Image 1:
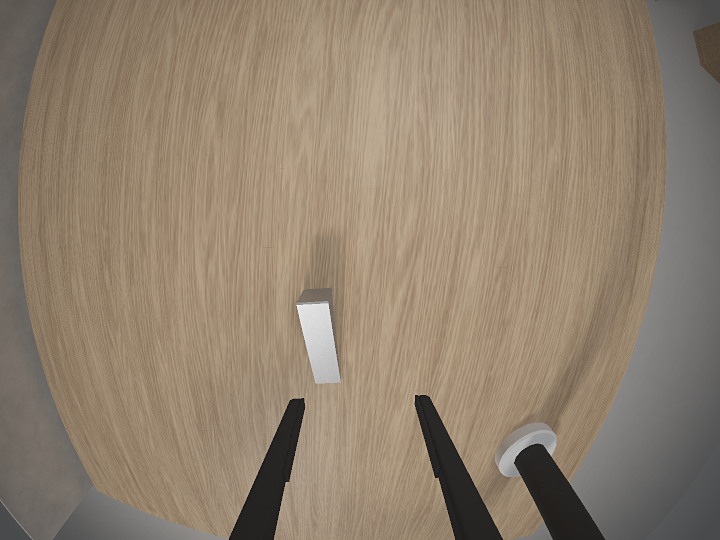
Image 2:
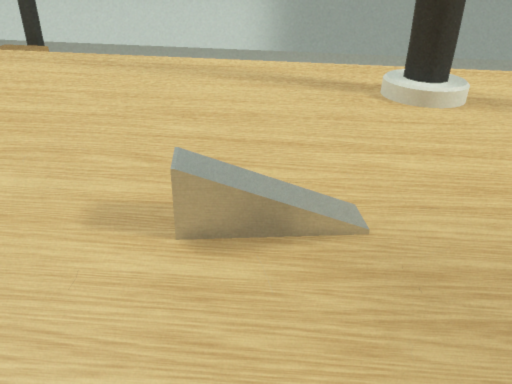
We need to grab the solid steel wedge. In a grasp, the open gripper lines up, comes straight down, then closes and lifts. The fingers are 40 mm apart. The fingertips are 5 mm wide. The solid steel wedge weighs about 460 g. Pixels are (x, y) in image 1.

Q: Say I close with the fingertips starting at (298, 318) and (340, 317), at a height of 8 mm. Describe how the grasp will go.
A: It's held firmly, and lifts cleanly.
